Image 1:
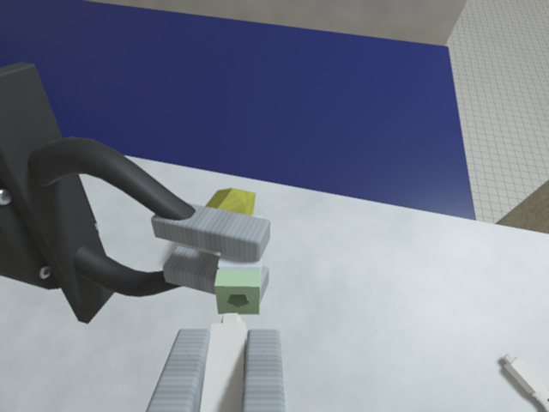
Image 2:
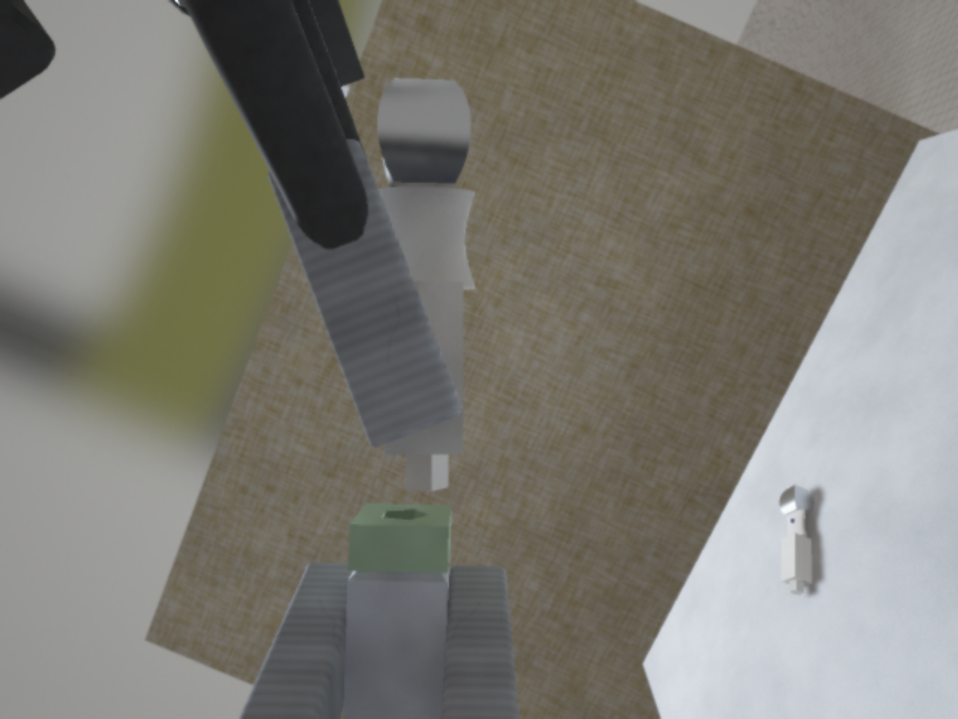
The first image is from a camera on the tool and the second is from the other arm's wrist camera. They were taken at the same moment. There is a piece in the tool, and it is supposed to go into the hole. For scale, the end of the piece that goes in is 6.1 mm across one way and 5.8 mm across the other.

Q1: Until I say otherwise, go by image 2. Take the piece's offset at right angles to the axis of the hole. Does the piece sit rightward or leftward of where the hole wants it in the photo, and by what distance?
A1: Rightward, 2.7 mm
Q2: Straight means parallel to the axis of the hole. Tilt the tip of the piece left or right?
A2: Left
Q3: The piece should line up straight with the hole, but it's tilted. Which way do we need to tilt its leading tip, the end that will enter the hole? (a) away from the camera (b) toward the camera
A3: a
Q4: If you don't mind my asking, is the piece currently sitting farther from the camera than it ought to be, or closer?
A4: closer
